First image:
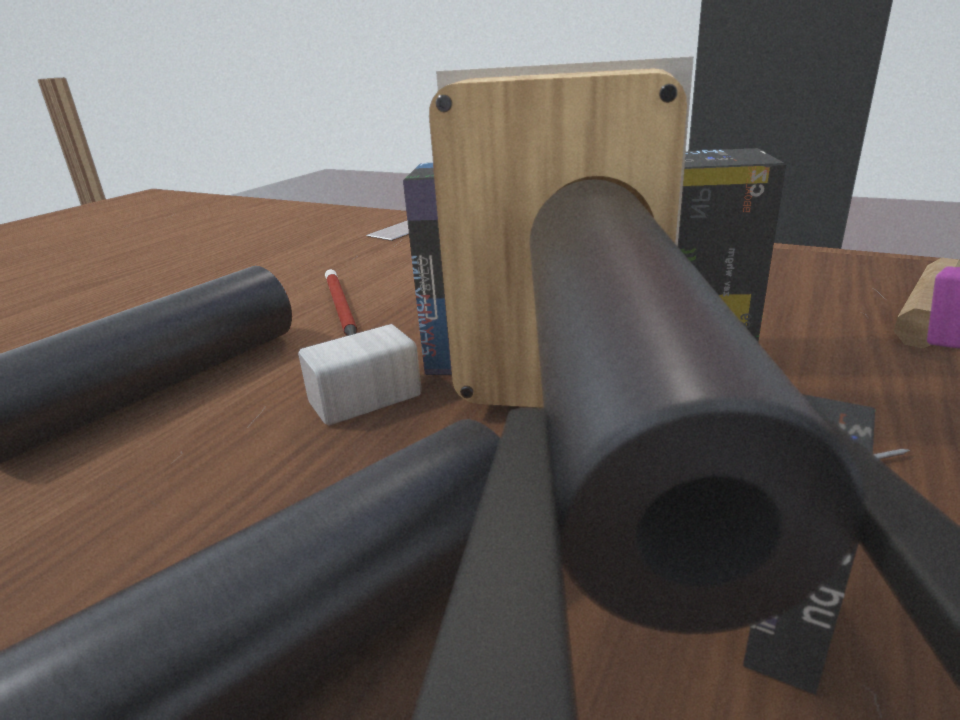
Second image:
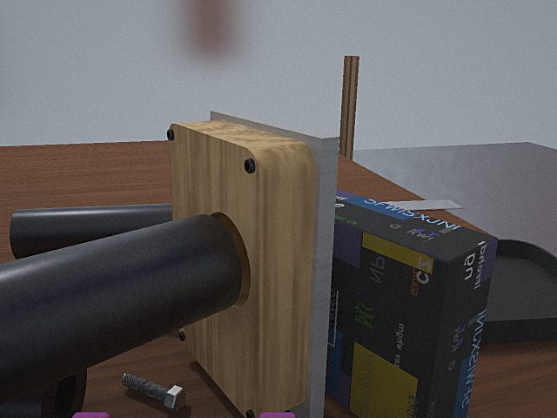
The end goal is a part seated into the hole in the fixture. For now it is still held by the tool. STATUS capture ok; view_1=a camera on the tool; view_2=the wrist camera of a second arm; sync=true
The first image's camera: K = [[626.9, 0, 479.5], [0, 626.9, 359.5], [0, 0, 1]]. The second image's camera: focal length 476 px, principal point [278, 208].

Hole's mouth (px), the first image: [594, 236]
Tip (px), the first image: [589, 241]
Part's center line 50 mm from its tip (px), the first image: [612, 296]
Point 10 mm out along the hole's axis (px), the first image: [593, 245]
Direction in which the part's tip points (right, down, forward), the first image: [0.05, -0.44, 0.90]
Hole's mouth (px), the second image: [225, 259]
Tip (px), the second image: [210, 261]
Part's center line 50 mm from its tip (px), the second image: [83, 304]
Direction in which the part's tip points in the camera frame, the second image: [0.72, -0.20, 0.66]
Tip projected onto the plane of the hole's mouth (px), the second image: [223, 258]
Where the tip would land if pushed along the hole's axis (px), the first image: [590, 235]
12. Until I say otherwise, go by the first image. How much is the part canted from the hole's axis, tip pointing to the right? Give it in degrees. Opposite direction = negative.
-9
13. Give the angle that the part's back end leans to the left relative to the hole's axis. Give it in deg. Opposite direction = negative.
-9
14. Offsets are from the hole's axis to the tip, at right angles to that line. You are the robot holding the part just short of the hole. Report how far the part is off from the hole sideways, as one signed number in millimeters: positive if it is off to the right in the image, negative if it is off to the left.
-1 mm
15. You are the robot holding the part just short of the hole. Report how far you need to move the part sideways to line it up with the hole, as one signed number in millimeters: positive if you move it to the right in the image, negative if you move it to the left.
+1 mm
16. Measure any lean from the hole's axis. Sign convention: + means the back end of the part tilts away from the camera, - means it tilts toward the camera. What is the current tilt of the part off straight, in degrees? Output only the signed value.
-2
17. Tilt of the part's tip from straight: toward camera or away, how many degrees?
Away, 2°
